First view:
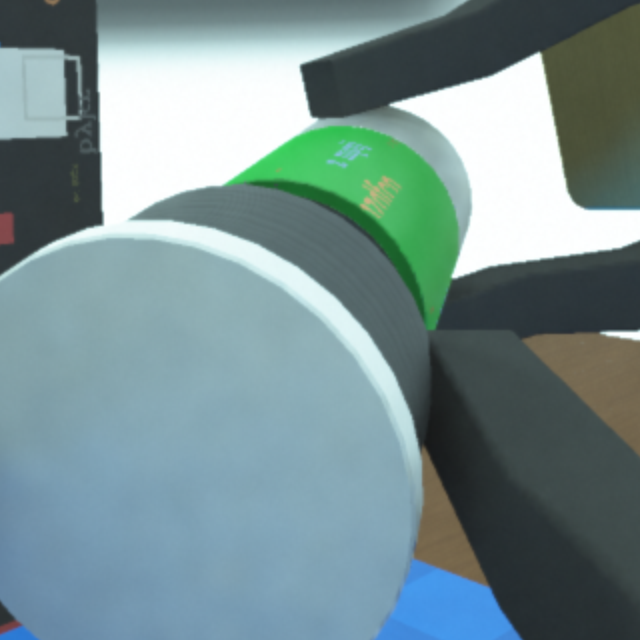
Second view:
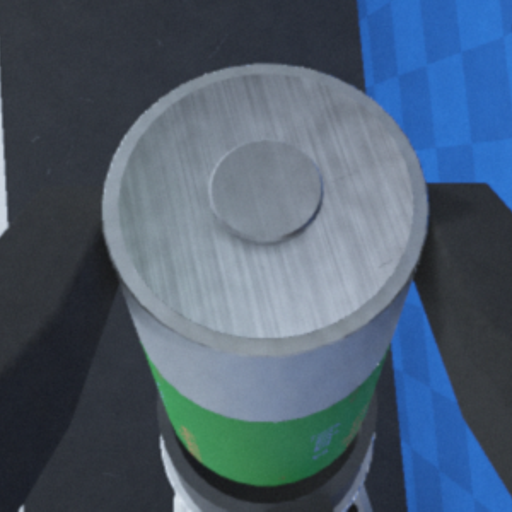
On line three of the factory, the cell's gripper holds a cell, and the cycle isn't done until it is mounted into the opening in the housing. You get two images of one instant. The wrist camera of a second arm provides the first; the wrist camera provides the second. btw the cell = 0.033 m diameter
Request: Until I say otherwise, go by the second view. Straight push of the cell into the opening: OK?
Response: Yes. It's lined up and straight, so push it straight in.
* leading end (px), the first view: (279, 321)
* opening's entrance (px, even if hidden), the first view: (243, 366)
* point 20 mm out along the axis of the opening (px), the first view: (291, 304)
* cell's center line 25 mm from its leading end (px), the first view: (326, 260)
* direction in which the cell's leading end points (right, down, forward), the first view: [-0.33, 0.24, -0.91]
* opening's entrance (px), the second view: (267, 396)
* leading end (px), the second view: (267, 373)
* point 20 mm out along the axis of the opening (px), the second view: (267, 360)
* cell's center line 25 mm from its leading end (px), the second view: (267, 318)
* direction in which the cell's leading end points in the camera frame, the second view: [-0.02, 0.57, 0.82]
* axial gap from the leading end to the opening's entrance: 13.9 mm
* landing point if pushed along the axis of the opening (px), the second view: (267, 397)
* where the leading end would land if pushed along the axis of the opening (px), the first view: (244, 366)
